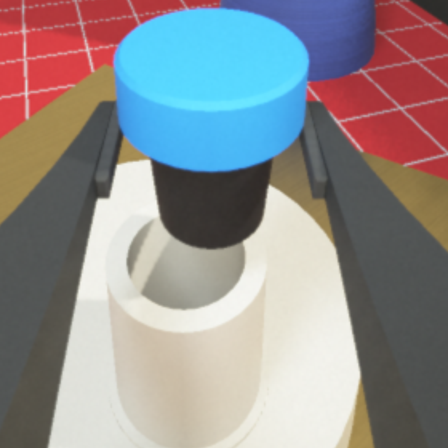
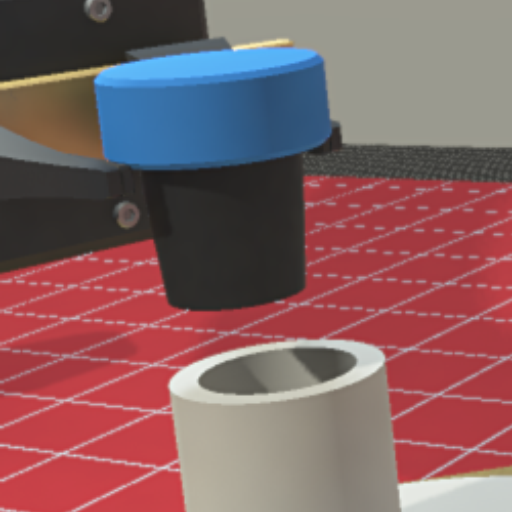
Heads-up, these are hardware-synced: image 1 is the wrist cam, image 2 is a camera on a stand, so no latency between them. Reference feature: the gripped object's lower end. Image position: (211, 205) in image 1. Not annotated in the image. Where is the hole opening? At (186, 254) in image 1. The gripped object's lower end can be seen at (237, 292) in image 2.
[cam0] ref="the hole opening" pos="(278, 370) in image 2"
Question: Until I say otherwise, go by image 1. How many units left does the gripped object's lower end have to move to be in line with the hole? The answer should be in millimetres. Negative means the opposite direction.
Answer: 5.4
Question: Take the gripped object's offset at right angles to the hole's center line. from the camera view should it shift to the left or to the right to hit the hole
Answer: to the left
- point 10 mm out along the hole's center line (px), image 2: (271, 310)
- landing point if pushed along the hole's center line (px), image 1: (211, 256)
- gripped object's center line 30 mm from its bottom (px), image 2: (214, 105)
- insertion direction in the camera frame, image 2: [0.07, 0.98, 0.21]
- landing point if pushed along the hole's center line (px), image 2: (247, 378)
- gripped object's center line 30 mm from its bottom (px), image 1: (211, 79)
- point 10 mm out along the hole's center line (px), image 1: (185, 219)
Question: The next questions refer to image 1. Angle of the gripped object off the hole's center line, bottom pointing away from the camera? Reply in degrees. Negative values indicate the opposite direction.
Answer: 0
